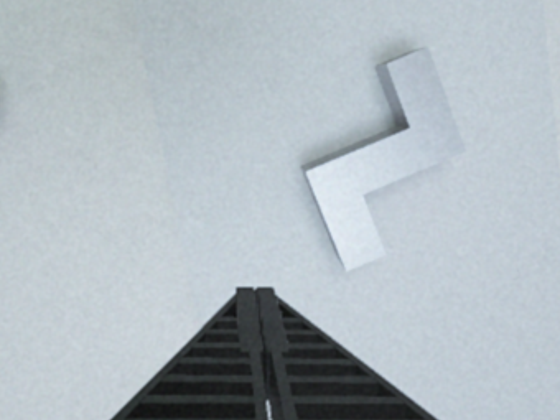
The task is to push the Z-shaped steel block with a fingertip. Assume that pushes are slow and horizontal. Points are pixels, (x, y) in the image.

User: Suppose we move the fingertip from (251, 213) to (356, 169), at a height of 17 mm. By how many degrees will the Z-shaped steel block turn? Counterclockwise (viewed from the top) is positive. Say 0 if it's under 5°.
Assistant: 0
